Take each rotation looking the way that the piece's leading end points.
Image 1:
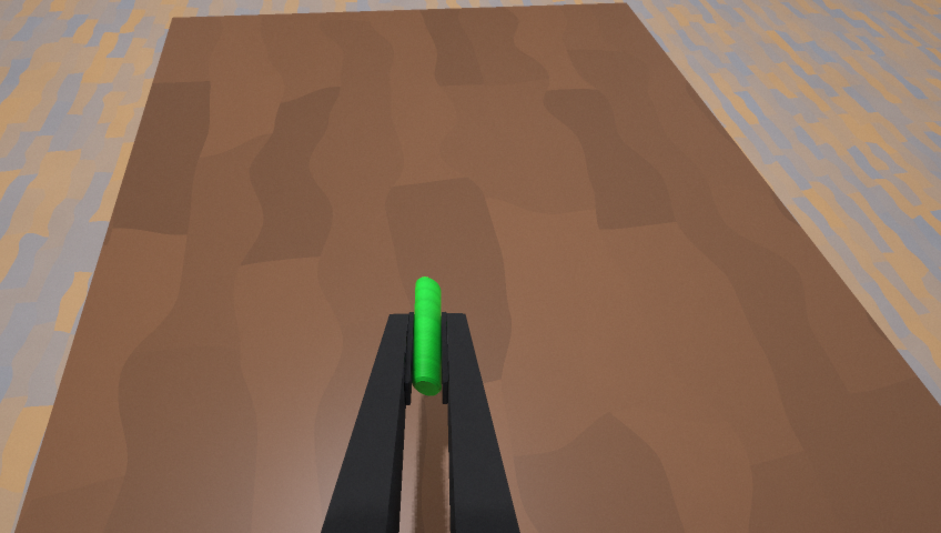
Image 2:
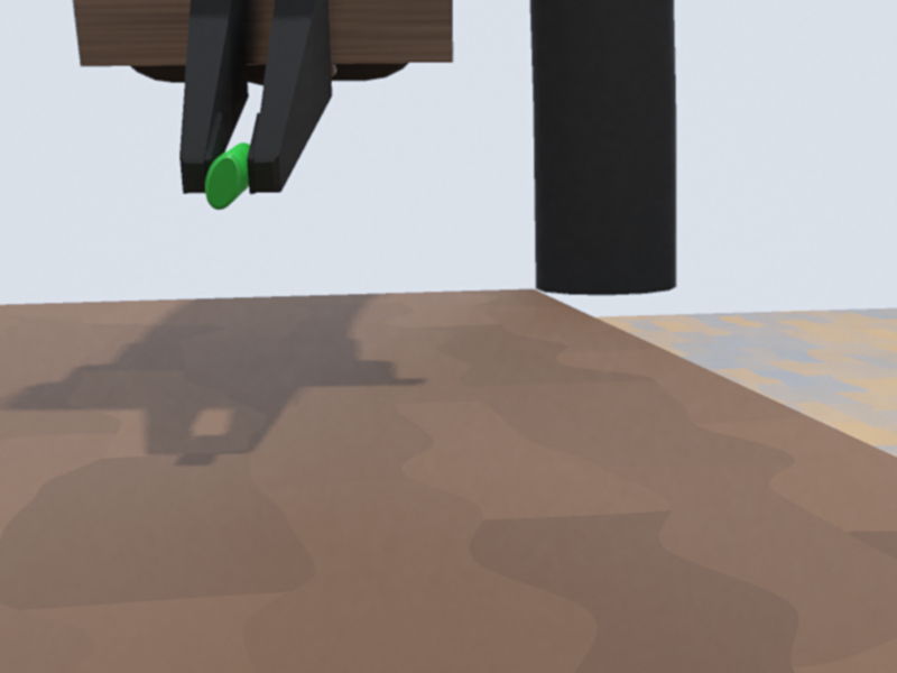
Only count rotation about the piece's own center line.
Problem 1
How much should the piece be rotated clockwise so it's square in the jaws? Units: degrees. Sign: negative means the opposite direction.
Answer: 16
